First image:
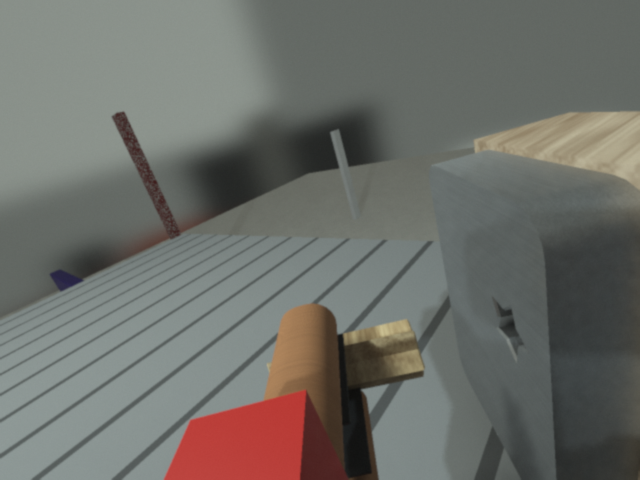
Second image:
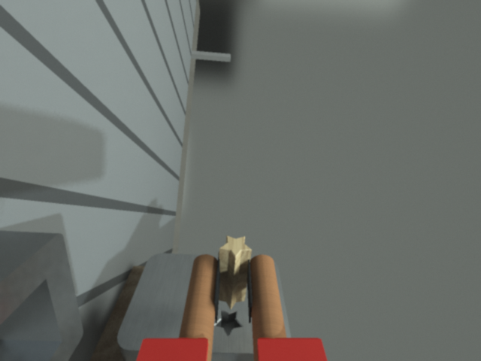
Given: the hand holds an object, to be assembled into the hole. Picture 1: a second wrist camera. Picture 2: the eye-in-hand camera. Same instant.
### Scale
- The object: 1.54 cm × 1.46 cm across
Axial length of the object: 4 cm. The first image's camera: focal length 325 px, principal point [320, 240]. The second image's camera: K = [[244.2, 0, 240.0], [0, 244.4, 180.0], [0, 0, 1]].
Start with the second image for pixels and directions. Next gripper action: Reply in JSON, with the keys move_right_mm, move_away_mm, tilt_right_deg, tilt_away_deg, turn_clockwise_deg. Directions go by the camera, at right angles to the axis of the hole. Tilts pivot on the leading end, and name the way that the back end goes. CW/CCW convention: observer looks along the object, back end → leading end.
{"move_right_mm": -0.1, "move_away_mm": -0.1, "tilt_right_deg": 0, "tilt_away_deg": 0, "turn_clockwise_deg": 0}
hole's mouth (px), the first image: [507, 328]
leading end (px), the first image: [417, 347]
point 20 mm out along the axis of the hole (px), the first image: [430, 345]
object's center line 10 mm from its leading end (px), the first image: [380, 355]
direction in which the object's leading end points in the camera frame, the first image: [0.96, -0.25, -0.12]
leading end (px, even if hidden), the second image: [230, 296]
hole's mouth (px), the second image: [228, 321]
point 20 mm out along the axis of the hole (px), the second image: [230, 300]
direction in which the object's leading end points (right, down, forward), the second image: [-0.08, 0.87, 0.49]
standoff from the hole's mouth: 2.3 cm
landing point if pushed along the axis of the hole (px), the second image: [228, 321]
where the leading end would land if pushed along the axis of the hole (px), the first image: [507, 328]
